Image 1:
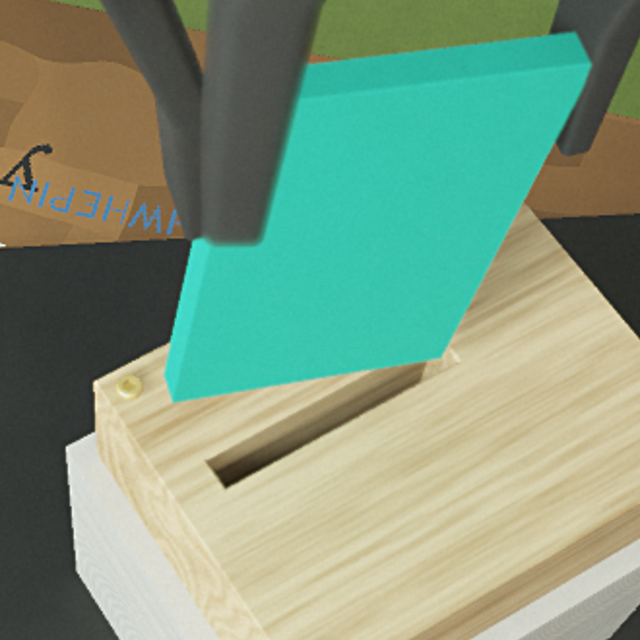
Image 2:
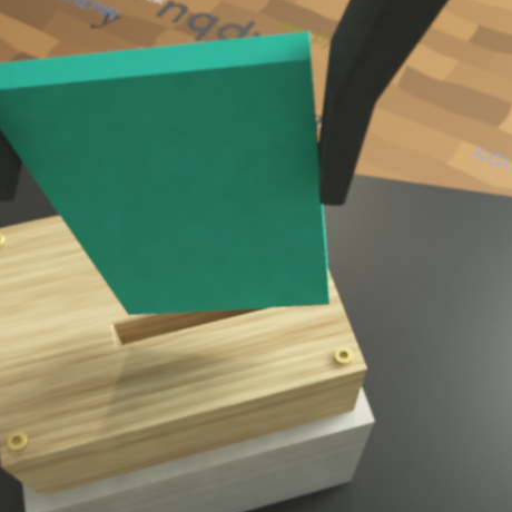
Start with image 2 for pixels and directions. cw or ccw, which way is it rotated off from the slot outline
cw
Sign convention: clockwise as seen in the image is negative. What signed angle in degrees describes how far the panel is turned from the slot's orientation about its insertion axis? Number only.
-16
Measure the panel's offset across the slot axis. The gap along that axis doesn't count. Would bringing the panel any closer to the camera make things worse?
Yes
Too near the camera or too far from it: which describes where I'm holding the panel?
Too near the camera.
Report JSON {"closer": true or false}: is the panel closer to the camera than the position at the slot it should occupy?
{"closer": true}
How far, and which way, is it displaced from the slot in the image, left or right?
6.0 mm right
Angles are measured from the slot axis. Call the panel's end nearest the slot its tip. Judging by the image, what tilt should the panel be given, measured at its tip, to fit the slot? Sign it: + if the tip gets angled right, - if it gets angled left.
-7°
